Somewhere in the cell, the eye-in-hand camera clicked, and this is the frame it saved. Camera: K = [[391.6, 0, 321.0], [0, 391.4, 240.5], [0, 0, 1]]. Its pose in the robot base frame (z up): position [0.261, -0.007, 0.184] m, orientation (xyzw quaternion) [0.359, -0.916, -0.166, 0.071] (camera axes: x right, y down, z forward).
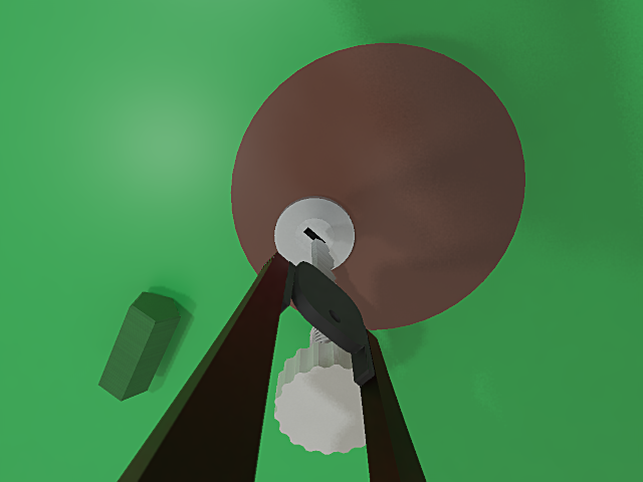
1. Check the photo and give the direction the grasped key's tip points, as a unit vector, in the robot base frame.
[0.04, 0.00, -1.00]
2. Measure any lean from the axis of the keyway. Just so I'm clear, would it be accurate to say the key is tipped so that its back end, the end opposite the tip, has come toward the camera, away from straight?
No
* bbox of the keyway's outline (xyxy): [303, 226, 325, 247]
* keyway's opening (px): (314, 237)
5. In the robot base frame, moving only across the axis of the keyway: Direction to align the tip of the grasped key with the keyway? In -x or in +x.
+x
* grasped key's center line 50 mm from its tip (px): (330, 327)
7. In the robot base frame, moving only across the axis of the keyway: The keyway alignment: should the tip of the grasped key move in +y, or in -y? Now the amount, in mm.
+y, 1.6 mm
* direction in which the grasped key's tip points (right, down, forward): [-0.04, -0.38, 0.92]
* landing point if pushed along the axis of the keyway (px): (321, 238)
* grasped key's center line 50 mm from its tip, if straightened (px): (324, 322)
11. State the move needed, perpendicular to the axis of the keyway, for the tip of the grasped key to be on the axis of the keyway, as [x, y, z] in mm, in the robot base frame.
[2.3, 1.6, 0.0]
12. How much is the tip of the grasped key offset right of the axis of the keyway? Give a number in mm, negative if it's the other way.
2.7
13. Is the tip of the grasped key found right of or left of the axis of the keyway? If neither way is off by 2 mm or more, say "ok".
right
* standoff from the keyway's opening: 7.4 mm
